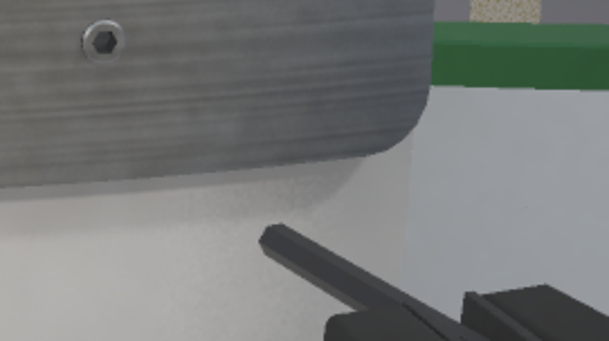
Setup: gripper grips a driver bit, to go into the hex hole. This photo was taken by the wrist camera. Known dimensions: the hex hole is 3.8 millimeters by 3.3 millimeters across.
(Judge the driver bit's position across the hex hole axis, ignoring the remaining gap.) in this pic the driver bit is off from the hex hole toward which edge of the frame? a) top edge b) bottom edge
b

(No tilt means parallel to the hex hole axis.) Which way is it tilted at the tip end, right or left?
left

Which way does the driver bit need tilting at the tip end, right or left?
Right

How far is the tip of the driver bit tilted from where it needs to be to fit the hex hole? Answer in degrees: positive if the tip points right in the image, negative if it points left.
-12°
